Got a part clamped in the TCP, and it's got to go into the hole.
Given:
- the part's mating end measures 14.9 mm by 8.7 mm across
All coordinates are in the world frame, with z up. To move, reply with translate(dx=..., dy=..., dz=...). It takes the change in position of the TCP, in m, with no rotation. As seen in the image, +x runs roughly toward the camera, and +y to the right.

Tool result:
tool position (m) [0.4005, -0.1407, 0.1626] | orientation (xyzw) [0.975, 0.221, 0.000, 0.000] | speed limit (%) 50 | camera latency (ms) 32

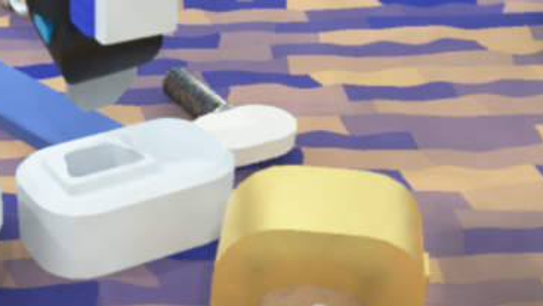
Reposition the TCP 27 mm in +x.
translate(dx=0.0270, dy=0.0000, dz=0.0000)

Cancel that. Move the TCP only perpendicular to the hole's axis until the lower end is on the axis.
translate(dx=0.0176, dy=0.0015, dz=0.0000)
